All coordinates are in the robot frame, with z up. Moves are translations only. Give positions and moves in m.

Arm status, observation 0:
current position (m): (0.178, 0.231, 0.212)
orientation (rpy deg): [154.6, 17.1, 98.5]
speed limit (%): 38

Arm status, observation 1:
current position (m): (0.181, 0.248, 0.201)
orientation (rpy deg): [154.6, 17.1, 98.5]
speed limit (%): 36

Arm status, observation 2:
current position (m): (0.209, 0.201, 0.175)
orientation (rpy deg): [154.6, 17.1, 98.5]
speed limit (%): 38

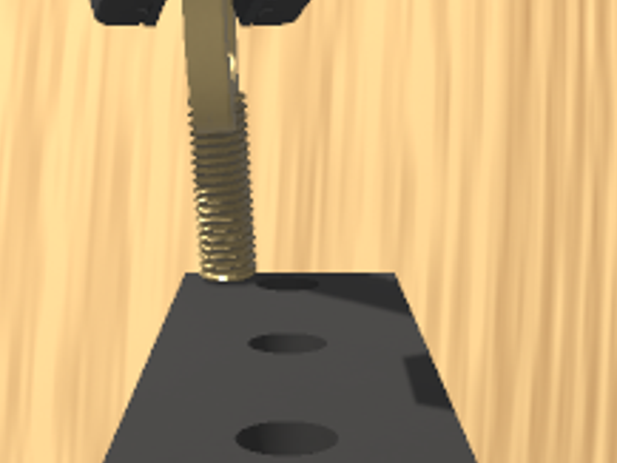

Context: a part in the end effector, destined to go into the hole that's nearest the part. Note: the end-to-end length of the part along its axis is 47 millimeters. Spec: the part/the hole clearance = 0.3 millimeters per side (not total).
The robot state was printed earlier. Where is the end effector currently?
(0.209, 0.201, 0.175)
